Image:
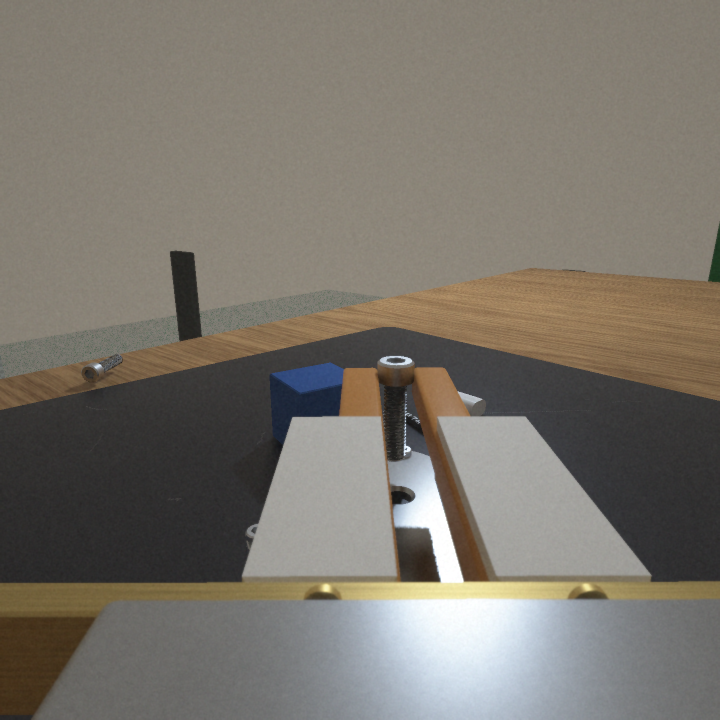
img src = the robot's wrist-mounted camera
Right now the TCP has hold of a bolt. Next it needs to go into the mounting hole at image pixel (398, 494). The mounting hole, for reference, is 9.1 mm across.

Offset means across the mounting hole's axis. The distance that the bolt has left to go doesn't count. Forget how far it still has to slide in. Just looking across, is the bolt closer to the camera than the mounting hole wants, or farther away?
farther away

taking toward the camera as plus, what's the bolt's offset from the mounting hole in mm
-12.0 mm

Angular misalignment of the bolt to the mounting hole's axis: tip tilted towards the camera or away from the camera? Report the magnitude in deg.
0°

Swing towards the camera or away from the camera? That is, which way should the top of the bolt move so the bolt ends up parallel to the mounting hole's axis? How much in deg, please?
0°
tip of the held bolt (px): (394, 457)
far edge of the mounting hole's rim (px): (398, 487)
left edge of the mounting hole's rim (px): (384, 494)
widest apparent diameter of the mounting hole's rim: 27 px
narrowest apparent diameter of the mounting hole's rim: 15 px
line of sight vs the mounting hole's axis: 58°
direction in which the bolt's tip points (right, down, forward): [0.00, 0.96, 0.29]
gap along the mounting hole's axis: 7.8 mm
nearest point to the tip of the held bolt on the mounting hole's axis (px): (398, 474)
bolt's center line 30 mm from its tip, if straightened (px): (395, 377)
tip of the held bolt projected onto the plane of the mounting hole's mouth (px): (393, 476)
